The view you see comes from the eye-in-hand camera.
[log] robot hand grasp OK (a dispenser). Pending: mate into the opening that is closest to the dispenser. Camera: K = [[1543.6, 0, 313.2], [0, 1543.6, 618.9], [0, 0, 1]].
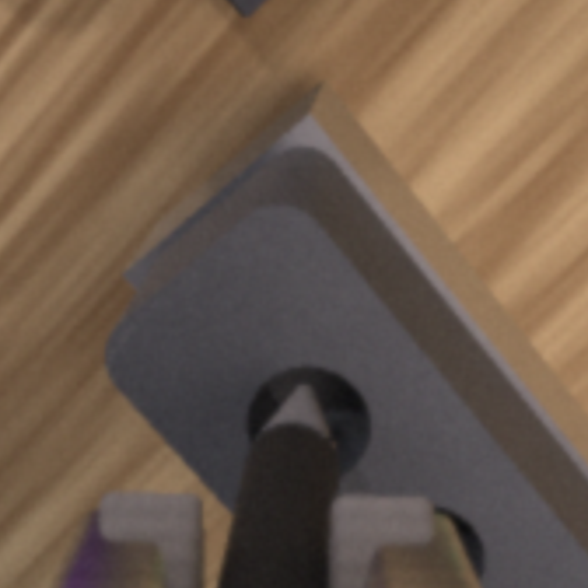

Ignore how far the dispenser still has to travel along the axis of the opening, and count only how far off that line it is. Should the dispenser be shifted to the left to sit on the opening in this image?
No

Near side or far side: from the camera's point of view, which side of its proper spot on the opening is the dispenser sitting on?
Near side
